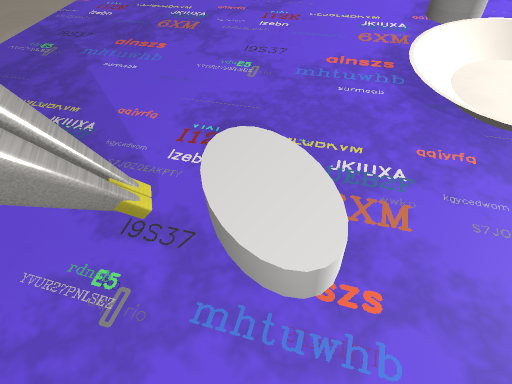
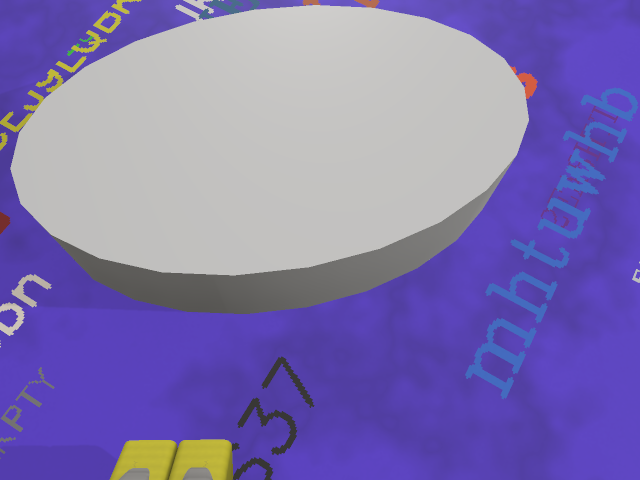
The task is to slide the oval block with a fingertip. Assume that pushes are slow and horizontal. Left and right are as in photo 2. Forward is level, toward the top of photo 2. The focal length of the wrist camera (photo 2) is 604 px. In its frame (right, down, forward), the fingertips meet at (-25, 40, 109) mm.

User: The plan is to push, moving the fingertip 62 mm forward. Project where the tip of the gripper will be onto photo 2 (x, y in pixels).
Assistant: (205, 161)

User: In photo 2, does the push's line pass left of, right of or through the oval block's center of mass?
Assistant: Left of it

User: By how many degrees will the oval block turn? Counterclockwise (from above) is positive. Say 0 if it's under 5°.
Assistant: -15

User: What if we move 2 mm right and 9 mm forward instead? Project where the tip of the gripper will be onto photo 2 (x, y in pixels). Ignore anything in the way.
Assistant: (194, 410)
